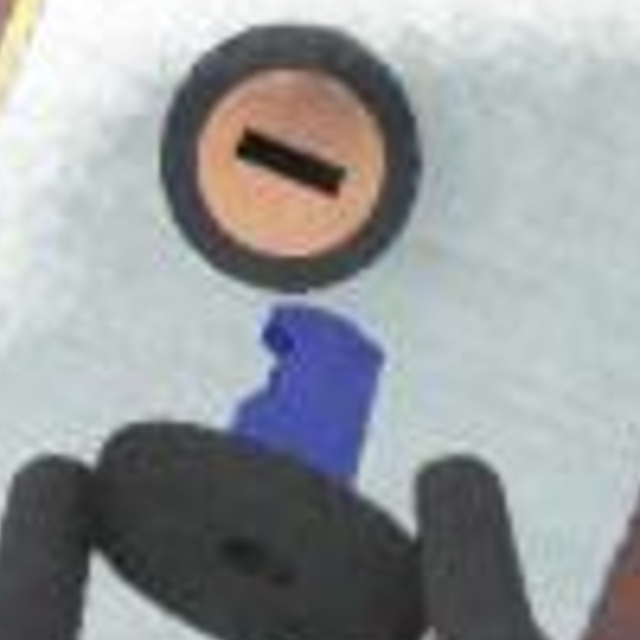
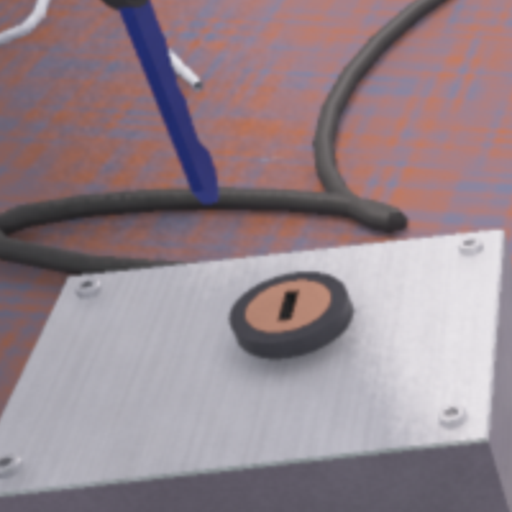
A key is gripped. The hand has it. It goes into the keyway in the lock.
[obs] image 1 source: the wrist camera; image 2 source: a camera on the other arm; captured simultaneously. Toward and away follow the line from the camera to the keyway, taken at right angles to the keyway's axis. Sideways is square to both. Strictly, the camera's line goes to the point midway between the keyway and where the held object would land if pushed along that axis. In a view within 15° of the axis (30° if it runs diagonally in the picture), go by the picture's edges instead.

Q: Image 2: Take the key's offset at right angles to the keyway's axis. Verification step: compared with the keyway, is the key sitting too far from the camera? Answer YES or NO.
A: NO
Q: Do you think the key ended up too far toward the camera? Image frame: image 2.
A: Yes
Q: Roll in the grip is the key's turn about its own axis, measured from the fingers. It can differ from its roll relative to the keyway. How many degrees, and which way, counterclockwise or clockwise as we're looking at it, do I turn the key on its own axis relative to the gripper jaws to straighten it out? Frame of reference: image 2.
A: 22 degrees counterclockwise
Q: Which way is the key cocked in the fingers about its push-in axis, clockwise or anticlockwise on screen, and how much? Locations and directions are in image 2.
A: clockwise, 22°
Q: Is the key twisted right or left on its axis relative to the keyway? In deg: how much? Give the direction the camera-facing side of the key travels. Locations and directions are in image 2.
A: Right, 1 degree
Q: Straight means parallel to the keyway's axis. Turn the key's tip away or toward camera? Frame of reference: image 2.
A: away
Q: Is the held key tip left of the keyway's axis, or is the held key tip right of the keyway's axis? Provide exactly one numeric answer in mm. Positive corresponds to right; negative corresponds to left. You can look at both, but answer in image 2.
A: -4.3
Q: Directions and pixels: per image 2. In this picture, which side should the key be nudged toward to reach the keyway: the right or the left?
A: It should be nudged toward the right.
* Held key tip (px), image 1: (328, 326)
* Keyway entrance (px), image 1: (290, 162)
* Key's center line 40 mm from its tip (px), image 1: (254, 565)
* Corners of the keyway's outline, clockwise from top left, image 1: (244, 125), (349, 169), (336, 200), (231, 155)
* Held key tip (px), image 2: (211, 199)
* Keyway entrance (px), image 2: (288, 305)
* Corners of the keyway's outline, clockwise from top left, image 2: (285, 291), (299, 289), (291, 320), (276, 322)
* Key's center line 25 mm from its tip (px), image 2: (144, 27)
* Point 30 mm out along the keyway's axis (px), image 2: (218, 138)
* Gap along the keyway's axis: 22.5 mm
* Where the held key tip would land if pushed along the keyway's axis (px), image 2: (265, 321)
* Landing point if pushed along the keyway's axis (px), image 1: (320, 222)
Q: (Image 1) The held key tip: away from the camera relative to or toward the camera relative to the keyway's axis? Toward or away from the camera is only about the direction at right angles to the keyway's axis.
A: Away
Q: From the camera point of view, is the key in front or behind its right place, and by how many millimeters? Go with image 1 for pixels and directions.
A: Behind, 4.5 mm
